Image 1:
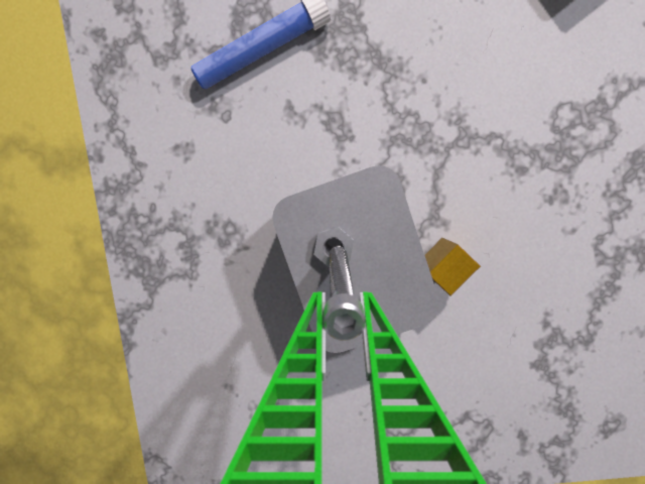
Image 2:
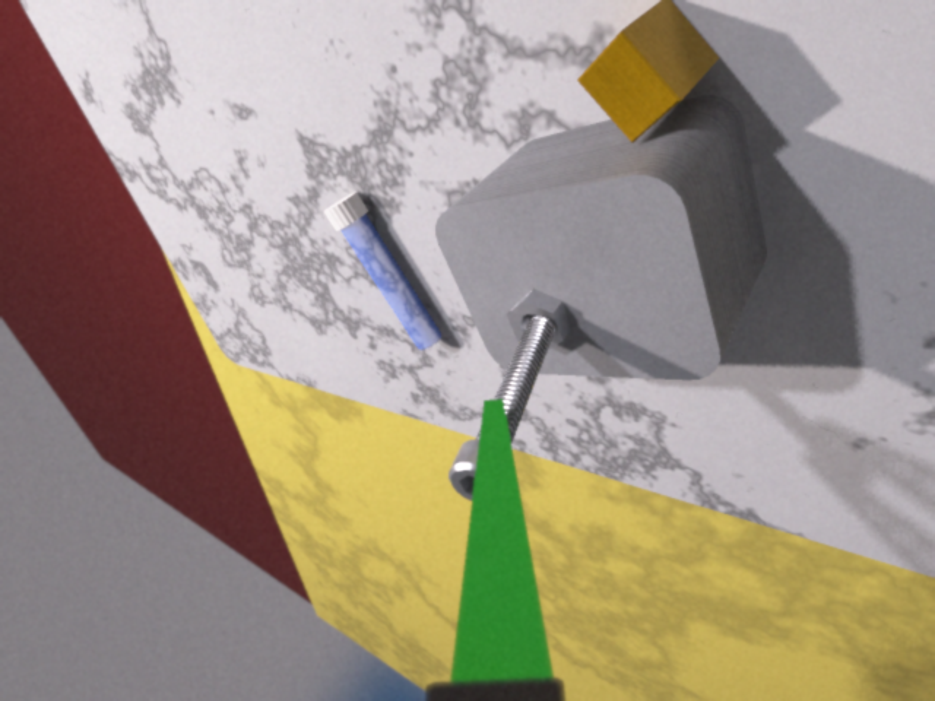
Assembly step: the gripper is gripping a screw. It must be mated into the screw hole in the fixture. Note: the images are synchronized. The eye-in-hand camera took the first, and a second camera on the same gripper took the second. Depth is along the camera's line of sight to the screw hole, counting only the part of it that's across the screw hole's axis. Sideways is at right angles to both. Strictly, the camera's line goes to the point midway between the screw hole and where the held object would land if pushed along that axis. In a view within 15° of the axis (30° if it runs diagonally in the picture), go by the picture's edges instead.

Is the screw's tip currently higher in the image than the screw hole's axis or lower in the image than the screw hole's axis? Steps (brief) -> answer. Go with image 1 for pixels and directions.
Tip at (338, 254), screw hole at (333, 247)
Gap along the axis ≈ 0.9 mm
Pushed straight in, it lands at (338, 254)
Its miss has a component of 6.6 px down in the image
Scale that way ≈ 2.35 px/mm
Offset = 6.6 / 2.35 = 2.8 mm
Final answer: lower

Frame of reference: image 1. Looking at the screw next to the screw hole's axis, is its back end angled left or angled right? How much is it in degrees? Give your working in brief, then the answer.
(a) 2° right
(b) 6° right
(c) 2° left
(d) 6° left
Tip at (338, 254)
50 mm back along its center line: (343, 312)
If it were straight, that would be at (337, 278)
The difference has a component of 6.3 px right
At about 3.28 px/mm, that's 6.3 / 3.28 = 1.9 mm
Its back end leans asin(1.9 / 50) = 2° that way, so its tip points left
Final answer: a

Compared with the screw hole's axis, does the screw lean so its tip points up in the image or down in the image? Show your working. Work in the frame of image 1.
Tip at (338, 254)
50 mm back along its center line: (343, 312)
If it were straight, that would be at (337, 278)
The difference has a component of 35.1 px down in the image
At about 3.2 px/mm, that's 35.1 / 3.2 = 11.0 mm
Its back end leans asin(11.0 / 50) = 13° that way, so its tip points up in the image
Final answer: up
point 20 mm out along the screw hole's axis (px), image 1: (333, 254)
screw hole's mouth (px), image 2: (534, 327)
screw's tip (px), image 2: (541, 327)
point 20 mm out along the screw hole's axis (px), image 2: (498, 371)
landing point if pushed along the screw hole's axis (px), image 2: (543, 325)

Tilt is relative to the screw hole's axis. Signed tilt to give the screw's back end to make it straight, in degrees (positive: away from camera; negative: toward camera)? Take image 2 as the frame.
+8°

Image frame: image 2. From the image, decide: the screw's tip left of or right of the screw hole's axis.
right

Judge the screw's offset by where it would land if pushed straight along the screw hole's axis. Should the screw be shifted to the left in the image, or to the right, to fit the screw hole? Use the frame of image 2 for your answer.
It should be shifted to the left.
